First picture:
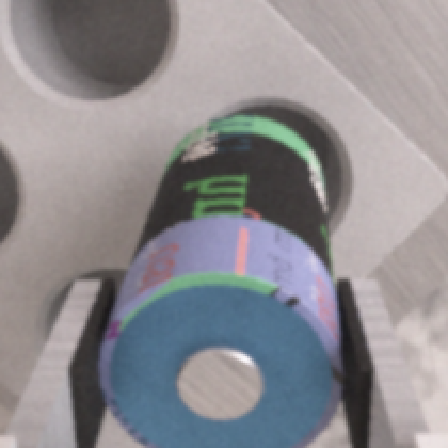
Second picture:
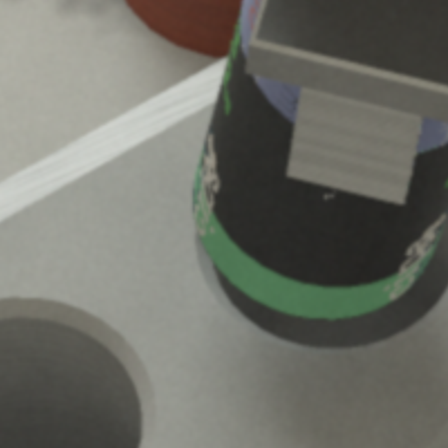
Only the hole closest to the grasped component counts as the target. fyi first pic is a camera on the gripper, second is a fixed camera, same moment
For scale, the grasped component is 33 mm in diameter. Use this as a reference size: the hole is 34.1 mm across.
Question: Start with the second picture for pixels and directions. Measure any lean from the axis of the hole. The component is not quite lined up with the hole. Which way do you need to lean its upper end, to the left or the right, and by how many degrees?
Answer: To the left, 10°

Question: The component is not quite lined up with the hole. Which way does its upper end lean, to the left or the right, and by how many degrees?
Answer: To the right, 10°

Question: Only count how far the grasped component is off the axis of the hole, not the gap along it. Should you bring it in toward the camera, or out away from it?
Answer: Out away from it

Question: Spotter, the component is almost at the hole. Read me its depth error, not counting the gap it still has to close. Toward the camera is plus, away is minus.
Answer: +5 mm

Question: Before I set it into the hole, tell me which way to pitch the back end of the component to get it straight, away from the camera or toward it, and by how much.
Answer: Away from the camera by 5°

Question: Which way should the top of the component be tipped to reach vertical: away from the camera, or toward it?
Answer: away

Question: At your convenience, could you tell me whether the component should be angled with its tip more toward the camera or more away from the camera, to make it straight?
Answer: Toward

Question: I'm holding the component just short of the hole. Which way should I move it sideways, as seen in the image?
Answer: Right.
